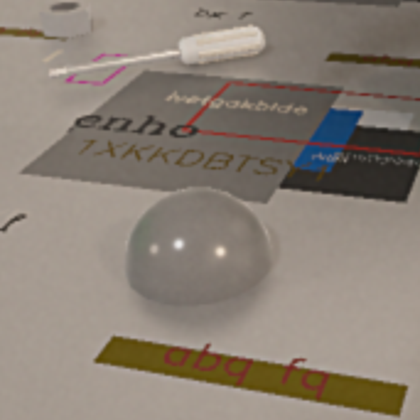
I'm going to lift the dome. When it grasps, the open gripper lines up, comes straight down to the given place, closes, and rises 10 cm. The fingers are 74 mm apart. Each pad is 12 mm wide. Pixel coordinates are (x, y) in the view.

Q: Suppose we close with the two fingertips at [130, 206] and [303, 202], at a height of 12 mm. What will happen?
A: A finger catches its edge, and pushes it aside.
